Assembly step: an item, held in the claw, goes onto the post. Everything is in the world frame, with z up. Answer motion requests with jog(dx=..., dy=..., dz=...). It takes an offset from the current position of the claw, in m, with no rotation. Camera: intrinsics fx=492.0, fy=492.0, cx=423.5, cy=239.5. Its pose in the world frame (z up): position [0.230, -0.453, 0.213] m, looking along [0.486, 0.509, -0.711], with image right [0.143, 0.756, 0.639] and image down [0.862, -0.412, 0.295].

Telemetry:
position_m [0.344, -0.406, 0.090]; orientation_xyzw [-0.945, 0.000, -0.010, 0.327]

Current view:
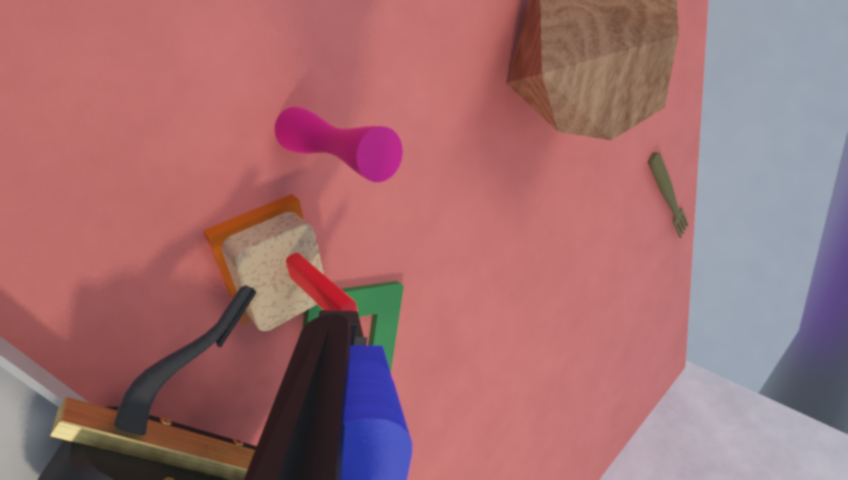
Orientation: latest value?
[-0.945, 0.000, -0.010, 0.327]

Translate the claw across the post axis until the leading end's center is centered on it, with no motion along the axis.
jog(dx=0.001, dy=0.010, dz=0.000)
